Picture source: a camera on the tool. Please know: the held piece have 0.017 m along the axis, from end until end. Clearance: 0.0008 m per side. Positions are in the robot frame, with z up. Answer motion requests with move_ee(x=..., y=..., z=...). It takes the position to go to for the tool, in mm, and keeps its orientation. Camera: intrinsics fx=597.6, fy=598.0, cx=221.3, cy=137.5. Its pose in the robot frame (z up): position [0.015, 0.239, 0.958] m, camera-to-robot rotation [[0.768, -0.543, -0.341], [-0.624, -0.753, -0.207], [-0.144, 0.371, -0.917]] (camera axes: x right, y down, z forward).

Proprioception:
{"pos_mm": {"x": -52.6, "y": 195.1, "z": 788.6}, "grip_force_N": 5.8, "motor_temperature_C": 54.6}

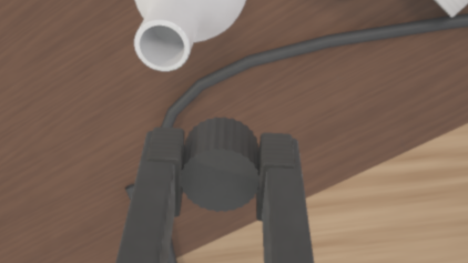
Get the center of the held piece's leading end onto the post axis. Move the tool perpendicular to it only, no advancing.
move_ee(x=-44.2, y=231.7, z=796.3)
